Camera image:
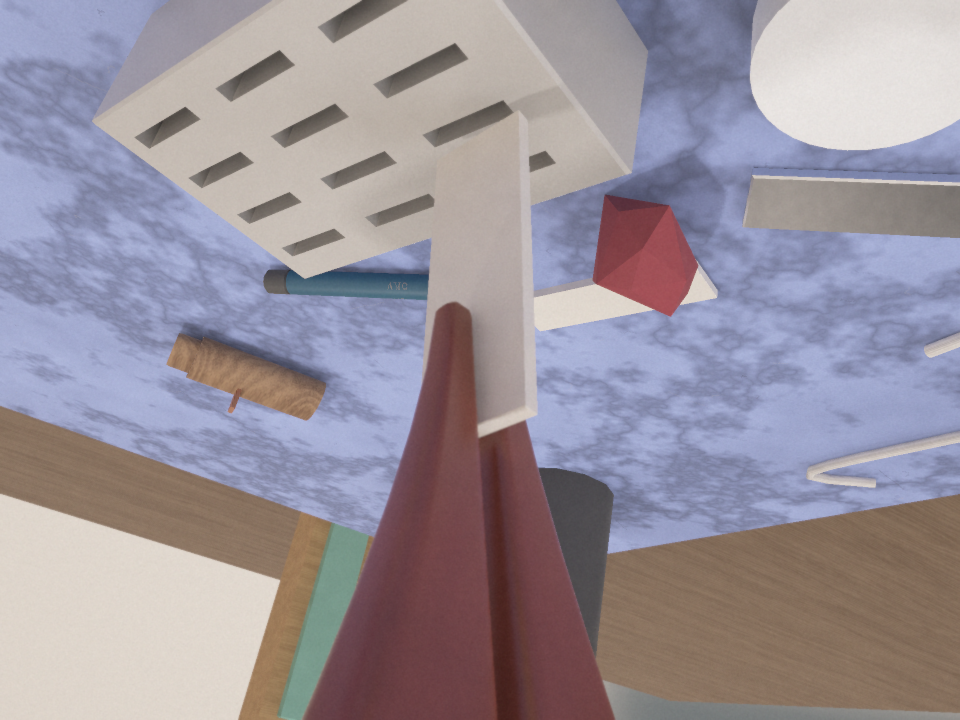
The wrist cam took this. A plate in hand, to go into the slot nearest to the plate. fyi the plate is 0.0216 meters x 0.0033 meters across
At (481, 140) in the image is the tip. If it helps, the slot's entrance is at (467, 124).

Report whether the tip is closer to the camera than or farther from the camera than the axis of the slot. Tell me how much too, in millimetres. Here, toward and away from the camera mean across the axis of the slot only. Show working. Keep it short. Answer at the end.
Tip at (481, 140), slot at (467, 124)
Gap along the axis ≈ 6.1 mm
Pushed straight in, it lands at (486, 119)
Its miss has a component of 10.9 px closer to the camera
Scale that way ≈ 3.29 px/mm
Offset = 10.9 / 3.29 = 3.3 mm
Answer: closer, 3.3 mm
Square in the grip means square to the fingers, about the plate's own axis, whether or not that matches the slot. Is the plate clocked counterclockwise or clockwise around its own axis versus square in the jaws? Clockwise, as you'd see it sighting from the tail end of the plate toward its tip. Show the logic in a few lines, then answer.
Across its tip, its midline runs from (442, 164) to (523, 114)
Square in the fingers, that would run from (446, 167) to (519, 110)
So it's rolled about 7° clockwise
Answer: clockwise
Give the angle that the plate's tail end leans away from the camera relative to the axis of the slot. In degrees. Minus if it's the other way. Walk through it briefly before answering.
If it were straight, the plate would be seen about 48° from end-on
It's seen about 38° from end-on
Its tail end leans 48 - 38 = 10° closer to the camera, so its tip points farther from the camera
Answer: -10
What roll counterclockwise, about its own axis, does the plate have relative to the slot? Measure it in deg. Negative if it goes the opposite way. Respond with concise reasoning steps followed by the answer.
Across its tip, its midline runs from (442, 164) to (523, 114)
Matched to the slot, that would run from (441, 163) to (523, 115)
So it's rolled about 1° counterclockwise
Answer: 1
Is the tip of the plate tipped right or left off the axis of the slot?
left
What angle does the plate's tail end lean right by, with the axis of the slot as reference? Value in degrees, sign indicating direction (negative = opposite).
8
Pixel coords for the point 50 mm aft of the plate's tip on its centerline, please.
(477, 322)
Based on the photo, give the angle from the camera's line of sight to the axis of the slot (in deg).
47 degrees
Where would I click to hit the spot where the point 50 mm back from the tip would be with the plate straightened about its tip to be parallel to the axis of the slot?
(430, 342)
